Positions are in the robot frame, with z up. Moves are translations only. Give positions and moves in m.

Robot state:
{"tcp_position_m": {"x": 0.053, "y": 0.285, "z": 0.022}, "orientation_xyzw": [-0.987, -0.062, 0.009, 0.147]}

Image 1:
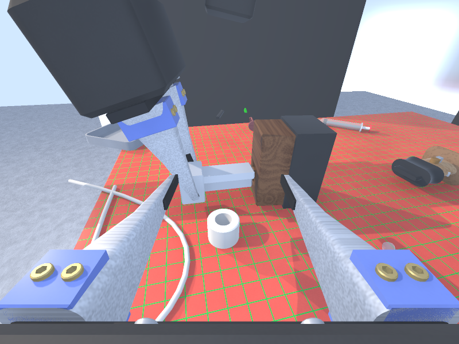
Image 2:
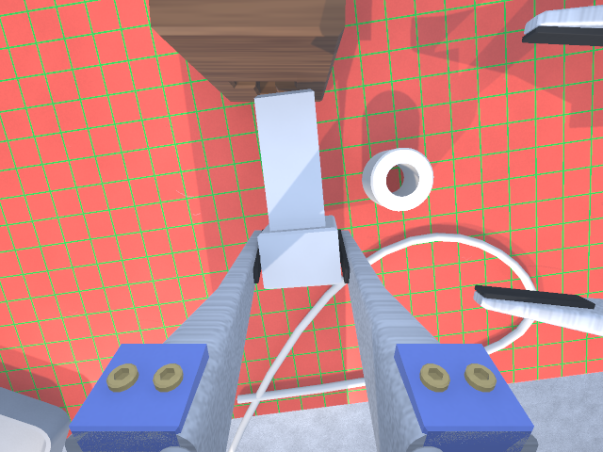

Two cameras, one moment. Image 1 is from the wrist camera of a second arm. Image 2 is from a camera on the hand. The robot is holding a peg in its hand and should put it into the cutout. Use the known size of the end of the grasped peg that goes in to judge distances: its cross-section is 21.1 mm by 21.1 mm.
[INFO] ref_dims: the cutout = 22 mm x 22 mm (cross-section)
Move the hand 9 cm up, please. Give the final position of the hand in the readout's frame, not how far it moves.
{"x": 0.053, "y": 0.285, "z": 0.112}
